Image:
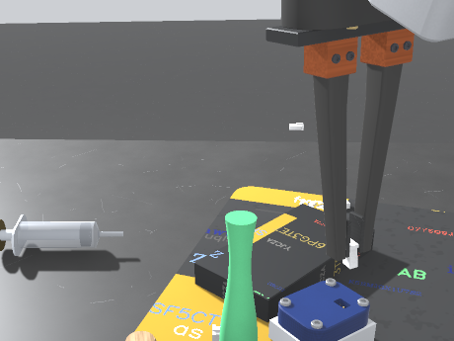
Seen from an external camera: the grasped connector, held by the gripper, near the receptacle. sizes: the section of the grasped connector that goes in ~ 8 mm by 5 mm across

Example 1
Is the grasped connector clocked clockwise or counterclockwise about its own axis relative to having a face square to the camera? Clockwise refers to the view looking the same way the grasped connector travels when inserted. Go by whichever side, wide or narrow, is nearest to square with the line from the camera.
Counterclockwise
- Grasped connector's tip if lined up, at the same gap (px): (346, 267)
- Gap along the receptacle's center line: 23.8 mm

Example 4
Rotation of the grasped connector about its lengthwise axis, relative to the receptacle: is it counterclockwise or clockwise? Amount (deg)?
Can't tell exactly from this view: probably between 35° clockwise and 6° clockwise. I'd look again from closer, or from another side.
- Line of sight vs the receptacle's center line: 56°
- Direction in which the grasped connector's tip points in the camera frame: [0.17, 0.89, 0.42]

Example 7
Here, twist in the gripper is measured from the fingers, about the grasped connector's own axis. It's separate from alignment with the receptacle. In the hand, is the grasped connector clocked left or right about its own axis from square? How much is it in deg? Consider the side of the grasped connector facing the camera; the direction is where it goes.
Hard to tell from this view: probably between 29° left and 0°. I'd look again from closer, or from another side.
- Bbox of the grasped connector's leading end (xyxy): [342, 260, 358, 269]
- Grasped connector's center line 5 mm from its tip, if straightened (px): (351, 257)
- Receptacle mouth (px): (342, 303)
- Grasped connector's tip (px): (350, 265)

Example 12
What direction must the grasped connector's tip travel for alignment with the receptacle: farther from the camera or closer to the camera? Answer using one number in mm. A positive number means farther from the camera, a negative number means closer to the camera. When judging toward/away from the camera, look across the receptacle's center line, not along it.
-2.8

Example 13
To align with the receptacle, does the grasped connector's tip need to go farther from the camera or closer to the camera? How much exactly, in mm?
Closer, 2.8 mm
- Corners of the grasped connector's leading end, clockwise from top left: (342, 263), (350, 260), (358, 267), (350, 269)
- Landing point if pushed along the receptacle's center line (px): (346, 301)
